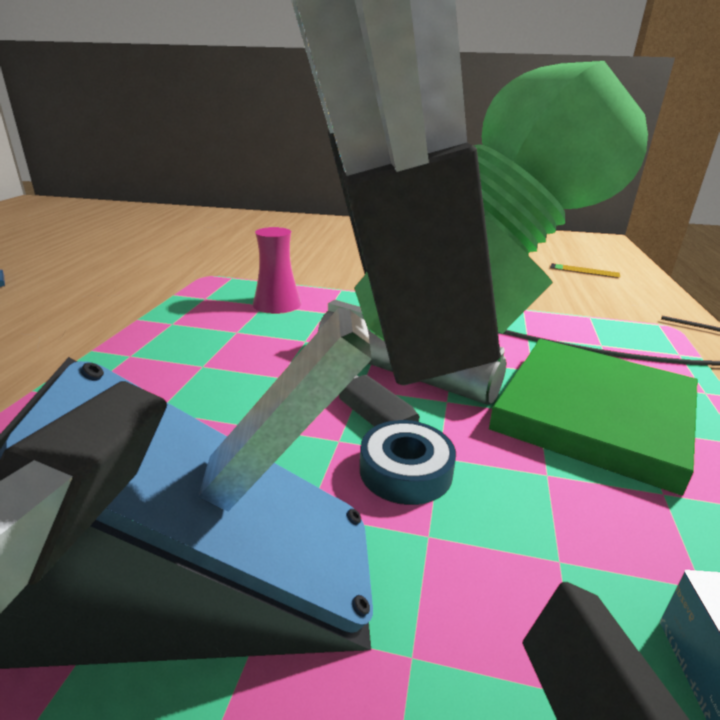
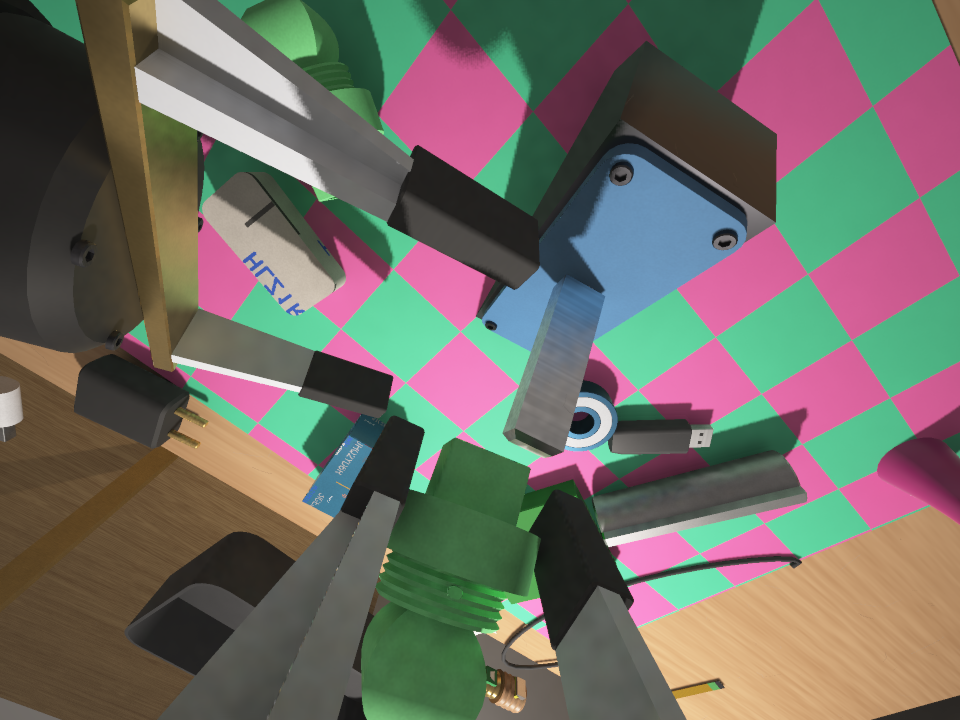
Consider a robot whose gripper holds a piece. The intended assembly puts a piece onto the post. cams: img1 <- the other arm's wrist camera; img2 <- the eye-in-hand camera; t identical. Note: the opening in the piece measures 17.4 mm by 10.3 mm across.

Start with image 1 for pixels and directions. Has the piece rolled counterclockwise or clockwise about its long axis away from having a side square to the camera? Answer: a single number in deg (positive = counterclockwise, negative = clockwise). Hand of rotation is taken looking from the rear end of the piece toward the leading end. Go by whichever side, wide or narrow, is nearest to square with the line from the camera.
23.9
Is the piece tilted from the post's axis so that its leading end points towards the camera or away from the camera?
towards
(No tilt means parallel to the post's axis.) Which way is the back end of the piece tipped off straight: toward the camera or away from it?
The back end is tipped away from the camera.
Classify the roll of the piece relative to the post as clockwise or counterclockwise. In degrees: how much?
counterclockwise, 2.1°
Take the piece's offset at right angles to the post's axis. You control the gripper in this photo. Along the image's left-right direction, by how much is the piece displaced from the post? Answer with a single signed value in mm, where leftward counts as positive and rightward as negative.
-4.3 mm
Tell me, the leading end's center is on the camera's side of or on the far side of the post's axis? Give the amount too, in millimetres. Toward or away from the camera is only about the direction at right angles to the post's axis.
camera's side, 11.1 mm
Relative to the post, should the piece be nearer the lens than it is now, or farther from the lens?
Farther
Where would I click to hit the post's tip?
x=359, y=326
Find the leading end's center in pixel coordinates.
x=386, y=326
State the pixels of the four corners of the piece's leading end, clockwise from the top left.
x=352, y=286, x=402, y=324, x=424, y=370, x=366, y=328
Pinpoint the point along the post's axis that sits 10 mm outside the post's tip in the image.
x=387, y=295
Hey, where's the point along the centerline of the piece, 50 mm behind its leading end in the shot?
x=566, y=125
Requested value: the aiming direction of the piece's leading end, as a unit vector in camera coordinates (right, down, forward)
[-0.64, 0.71, 0.29]
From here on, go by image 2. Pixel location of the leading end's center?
x=485, y=455
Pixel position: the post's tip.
x=530, y=448
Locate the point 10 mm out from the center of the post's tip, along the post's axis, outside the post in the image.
x=519, y=482
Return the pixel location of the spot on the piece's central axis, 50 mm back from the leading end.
x=416, y=674
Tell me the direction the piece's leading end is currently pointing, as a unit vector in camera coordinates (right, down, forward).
[0.31, -0.85, 0.42]
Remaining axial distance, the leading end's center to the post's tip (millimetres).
7.3 mm
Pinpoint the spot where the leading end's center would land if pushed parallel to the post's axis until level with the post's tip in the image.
x=494, y=431
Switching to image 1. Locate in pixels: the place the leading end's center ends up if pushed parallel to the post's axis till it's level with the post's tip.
x=363, y=350
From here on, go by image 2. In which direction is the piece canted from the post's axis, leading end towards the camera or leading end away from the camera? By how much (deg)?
towards, 1.1°
